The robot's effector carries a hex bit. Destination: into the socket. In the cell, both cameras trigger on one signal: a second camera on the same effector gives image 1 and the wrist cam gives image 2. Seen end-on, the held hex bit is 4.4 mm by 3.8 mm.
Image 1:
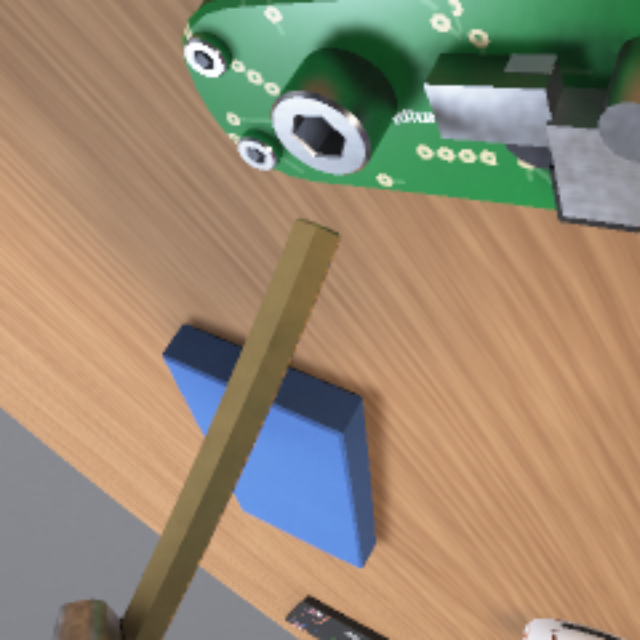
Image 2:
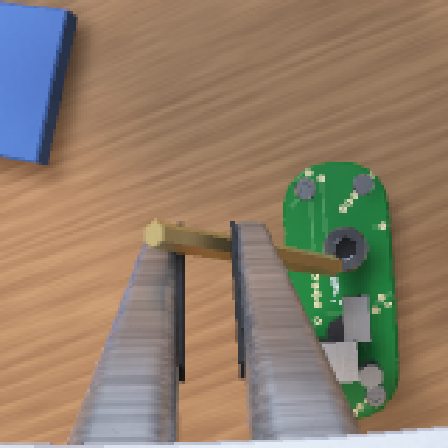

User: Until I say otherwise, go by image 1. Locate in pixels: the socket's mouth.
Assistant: (318, 137)
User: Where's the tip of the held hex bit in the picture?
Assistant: (319, 226)
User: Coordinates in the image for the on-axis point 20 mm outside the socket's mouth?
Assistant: (198, 320)
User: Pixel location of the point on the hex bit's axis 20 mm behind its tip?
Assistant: (224, 454)
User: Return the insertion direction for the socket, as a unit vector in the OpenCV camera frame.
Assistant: [0.55, -0.75, 0.36]
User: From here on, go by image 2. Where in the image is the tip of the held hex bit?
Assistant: (333, 266)
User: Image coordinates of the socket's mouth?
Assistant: (345, 248)
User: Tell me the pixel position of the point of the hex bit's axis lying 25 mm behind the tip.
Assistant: (266, 254)
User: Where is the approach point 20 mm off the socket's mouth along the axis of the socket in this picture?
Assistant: (345, 252)
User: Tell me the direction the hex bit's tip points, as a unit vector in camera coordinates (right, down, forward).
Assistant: [0.60, 0.18, 0.78]
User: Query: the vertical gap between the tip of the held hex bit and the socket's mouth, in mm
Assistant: 7.6
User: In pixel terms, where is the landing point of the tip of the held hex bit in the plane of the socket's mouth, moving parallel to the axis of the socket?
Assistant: (334, 264)
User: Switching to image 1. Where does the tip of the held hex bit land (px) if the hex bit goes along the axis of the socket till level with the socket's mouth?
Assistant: (358, 161)
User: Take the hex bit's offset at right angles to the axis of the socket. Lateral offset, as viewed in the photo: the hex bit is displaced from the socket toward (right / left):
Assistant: Right
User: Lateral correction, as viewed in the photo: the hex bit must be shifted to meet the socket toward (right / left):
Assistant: Left
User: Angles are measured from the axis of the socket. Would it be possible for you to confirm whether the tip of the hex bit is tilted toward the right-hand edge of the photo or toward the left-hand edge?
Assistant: It is tilted toward the left-hand edge.
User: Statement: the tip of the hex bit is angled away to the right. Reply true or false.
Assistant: false
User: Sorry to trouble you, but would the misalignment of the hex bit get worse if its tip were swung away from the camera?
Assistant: No
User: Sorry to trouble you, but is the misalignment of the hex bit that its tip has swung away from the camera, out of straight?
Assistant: No
